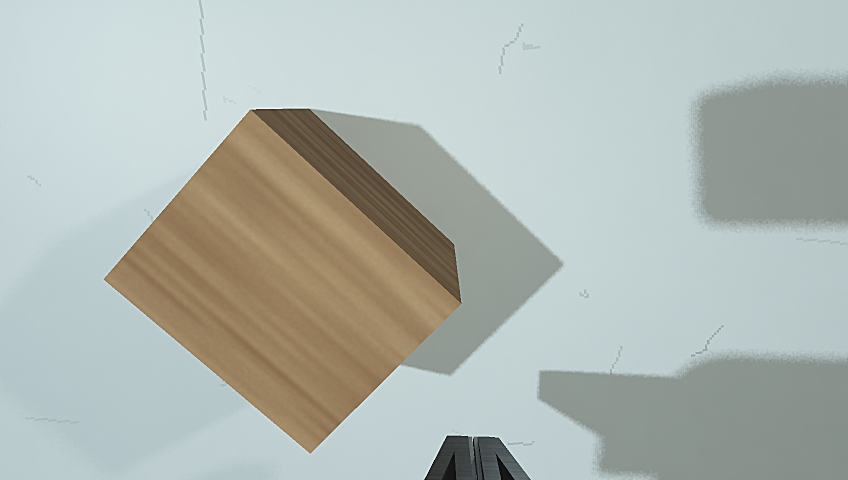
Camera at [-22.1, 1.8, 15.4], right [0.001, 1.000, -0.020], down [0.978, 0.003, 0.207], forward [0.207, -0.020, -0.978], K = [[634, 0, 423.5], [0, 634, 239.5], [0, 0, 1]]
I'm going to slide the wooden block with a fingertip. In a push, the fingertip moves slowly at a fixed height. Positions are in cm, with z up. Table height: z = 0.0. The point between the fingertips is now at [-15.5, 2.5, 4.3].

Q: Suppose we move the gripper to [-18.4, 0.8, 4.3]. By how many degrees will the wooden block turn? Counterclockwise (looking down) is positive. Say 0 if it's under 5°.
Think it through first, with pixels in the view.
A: The push goes from [471, 454] to [380, 308].
In the view, it goes mostly up.
The center of mass is at [309, 258]. Projected to the push's height, it's at [288, 283].
The push's line passes right of the center of mass.
Pushing up, right of the center of mass, turns it counterclockwise.
Answer: 14

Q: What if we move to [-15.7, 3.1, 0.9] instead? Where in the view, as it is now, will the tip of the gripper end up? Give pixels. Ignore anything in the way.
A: [488, 370]
